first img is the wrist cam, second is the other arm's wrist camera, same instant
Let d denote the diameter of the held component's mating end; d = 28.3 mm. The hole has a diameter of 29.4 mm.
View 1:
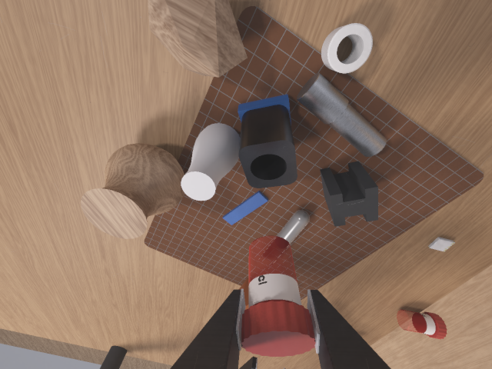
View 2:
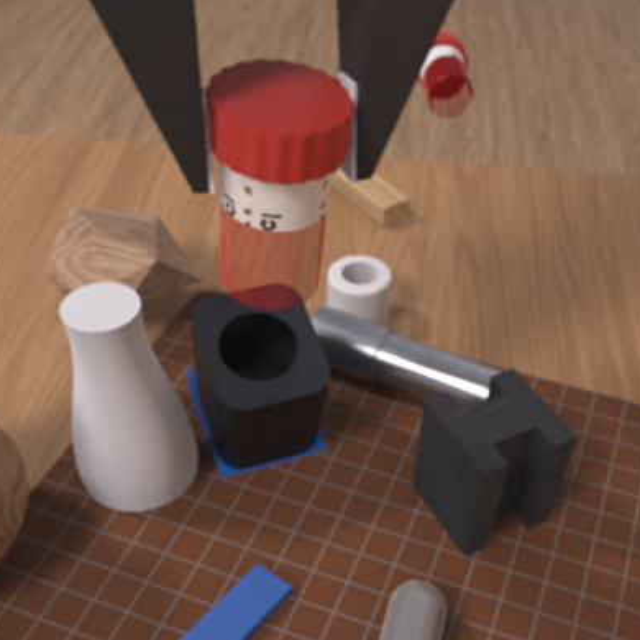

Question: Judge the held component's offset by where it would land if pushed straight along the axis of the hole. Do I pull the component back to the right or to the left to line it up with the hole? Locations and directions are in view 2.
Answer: left
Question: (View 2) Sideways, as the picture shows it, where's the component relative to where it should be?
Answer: Too far right
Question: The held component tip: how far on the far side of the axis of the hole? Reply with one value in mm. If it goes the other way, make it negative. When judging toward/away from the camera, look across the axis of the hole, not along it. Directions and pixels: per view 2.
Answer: -16.9
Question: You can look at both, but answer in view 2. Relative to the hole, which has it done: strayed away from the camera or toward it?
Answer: toward
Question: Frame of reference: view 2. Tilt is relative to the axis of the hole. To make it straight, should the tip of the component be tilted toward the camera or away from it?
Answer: The tip should be tilted 13° away from the camera.
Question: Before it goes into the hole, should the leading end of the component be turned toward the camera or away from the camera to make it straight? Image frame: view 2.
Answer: away
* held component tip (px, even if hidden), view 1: (269, 248)
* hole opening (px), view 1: (268, 167)
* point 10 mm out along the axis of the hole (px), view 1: (268, 177)
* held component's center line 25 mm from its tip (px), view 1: (272, 283)
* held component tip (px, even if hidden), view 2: (269, 279)
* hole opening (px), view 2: (258, 345)
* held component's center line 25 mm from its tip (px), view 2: (274, 204)
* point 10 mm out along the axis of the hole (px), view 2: (259, 330)
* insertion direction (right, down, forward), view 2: [-0.13, 0.41, 0.90]
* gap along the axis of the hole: 60.3 mm
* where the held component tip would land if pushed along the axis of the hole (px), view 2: (262, 386)
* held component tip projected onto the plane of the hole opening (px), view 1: (267, 181)
